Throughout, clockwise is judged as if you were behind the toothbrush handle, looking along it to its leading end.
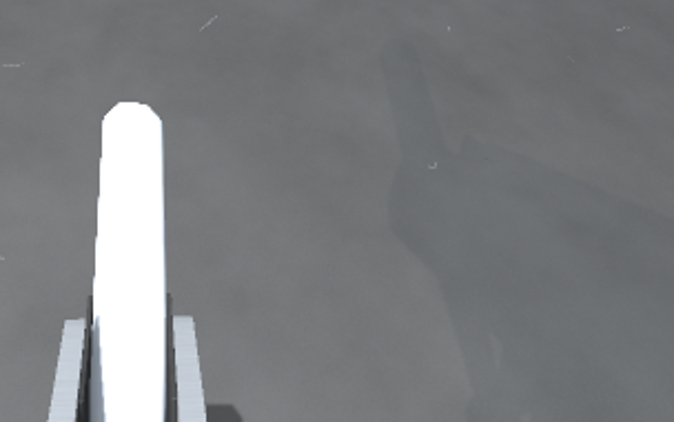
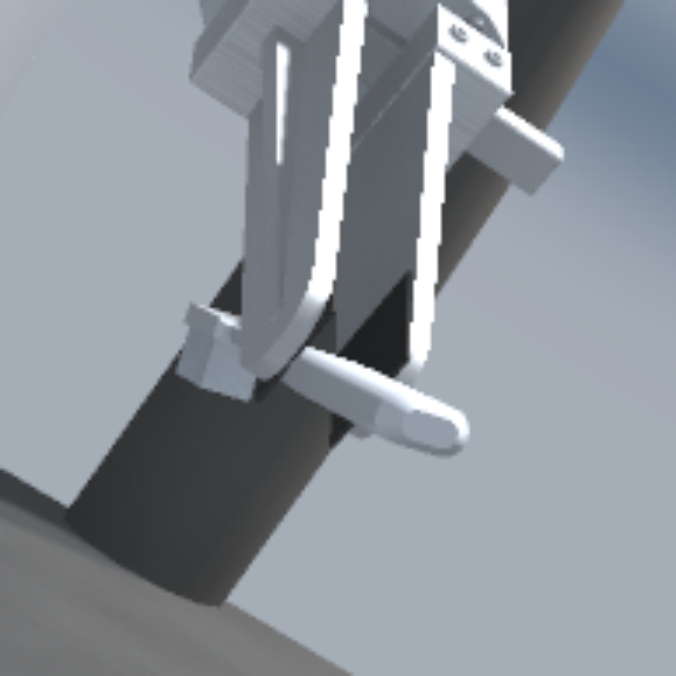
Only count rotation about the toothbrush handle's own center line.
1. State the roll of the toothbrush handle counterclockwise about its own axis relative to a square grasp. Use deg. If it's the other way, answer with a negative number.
-14
